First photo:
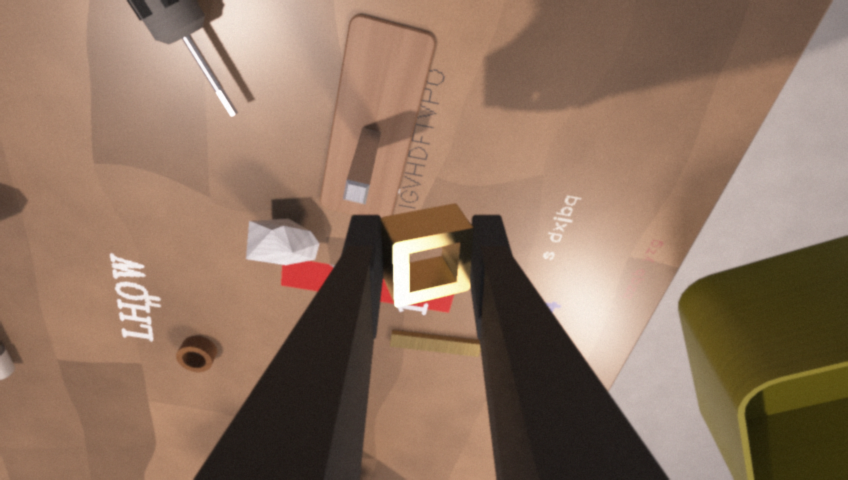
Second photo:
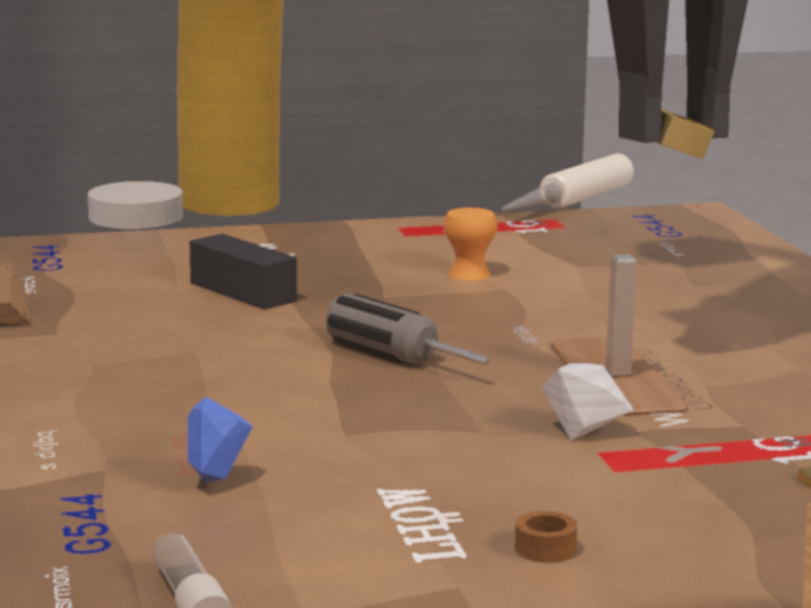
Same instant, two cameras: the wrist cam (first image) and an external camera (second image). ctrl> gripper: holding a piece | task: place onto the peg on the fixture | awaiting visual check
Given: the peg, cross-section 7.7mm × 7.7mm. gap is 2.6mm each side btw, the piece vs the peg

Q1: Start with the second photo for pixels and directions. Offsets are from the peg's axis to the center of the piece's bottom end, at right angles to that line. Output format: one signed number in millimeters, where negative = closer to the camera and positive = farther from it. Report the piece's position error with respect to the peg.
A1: 18.0

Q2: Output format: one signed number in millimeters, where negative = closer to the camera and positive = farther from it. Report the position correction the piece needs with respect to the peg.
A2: -18.0

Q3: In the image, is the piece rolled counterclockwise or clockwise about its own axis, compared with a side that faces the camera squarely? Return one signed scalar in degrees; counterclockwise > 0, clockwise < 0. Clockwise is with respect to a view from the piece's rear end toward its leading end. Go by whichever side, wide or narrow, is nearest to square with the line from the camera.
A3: 36

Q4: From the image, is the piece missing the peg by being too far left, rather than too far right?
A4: No

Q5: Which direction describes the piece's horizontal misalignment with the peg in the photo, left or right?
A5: Right

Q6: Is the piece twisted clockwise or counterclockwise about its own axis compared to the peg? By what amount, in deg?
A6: counterclockwise, 14°

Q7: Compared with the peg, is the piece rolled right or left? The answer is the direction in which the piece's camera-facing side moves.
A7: right

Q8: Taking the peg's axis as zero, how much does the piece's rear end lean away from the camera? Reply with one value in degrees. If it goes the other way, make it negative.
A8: 8

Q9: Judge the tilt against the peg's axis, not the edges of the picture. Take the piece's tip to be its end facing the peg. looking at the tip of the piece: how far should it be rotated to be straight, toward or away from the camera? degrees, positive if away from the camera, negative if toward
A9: +8°

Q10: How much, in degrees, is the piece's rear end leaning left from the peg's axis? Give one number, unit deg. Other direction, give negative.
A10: -19

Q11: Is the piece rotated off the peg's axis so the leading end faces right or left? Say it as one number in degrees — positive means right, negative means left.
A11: -19
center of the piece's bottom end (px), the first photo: (419, 241)
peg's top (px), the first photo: (355, 193)
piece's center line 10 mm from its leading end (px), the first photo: (432, 265)
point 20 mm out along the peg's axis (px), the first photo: (347, 226)
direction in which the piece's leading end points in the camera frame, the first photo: [-0.33, -0.58, 0.74]
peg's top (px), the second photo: (623, 256)
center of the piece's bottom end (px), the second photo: (668, 145)
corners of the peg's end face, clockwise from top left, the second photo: (614, 254), (629, 254), (633, 258), (618, 259)
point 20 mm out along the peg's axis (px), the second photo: (626, 204)
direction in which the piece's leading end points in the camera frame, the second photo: [-0.36, 0.91, 0.21]
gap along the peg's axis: 38.7 mm
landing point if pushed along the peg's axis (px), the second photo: (663, 245)
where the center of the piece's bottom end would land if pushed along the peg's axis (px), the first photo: (422, 173)
